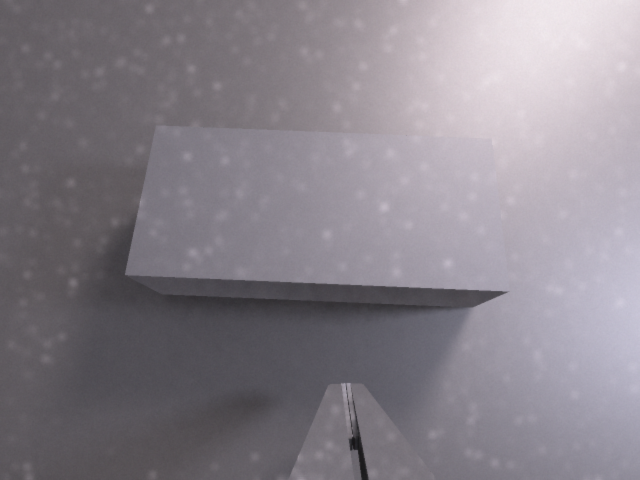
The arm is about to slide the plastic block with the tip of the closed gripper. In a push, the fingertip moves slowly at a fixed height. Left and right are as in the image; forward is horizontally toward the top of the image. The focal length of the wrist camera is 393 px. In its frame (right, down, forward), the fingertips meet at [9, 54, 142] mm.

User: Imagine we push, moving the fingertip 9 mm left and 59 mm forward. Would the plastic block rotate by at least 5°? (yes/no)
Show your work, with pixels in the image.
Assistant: The push goes from [345, 388] to [320, 235].
In the image, it goes mostly up.
The center of mass is at [319, 219].
The push's line passes through the center of mass.
Pushing up, through the center of mass, slides it with almost no turn.
Answer: no
